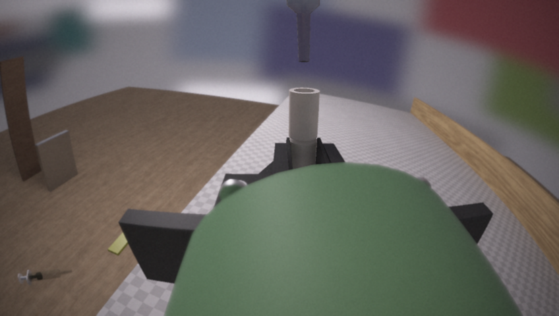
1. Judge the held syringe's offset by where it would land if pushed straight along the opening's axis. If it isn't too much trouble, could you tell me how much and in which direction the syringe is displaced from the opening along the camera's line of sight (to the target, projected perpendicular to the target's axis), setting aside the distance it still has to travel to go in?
3.5 mm toward the camera
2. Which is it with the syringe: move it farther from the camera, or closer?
Move it farther from the camera, 3.5 mm.
